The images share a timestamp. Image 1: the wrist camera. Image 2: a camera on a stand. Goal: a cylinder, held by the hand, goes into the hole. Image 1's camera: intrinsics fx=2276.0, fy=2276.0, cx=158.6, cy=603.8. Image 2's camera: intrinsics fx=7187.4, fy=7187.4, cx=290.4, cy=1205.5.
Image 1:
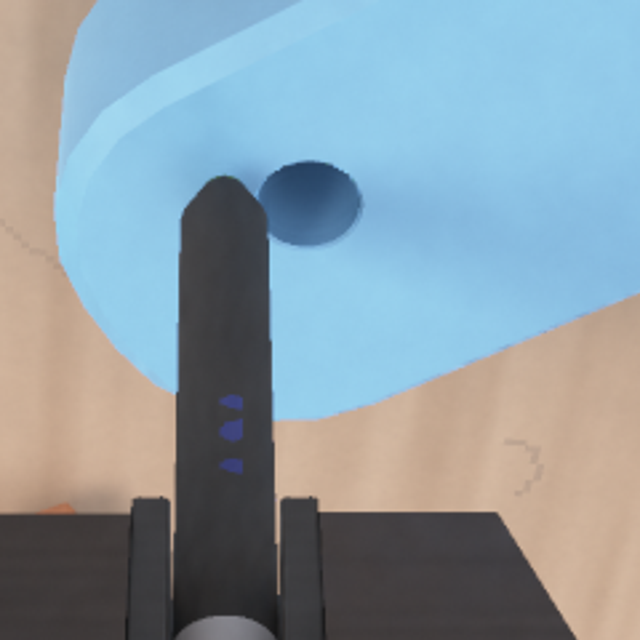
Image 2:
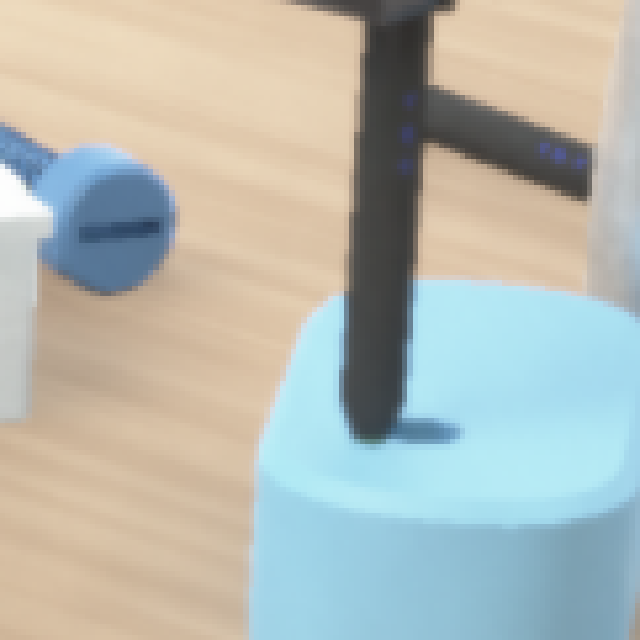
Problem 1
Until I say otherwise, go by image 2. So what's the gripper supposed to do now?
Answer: Shift the cylinder 3.6 mm to the right and 3.5 mm away from the viewer. Then push it straight in.
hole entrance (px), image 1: [308, 206]
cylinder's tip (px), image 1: [223, 193]
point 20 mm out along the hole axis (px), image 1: [318, 436]
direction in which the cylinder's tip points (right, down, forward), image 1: [0.02, -0.72, 0.70]
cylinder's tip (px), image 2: [369, 440]
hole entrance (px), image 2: [419, 430]
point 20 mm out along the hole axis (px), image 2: [438, 164]
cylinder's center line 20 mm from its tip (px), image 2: [388, 172]
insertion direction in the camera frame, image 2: [-0.06, 0.91, 0.41]
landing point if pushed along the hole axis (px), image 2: [369, 442]
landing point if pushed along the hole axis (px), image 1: [223, 192]
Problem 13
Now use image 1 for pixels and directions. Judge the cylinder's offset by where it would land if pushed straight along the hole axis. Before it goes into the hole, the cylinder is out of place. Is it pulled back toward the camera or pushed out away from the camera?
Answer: Pulled back
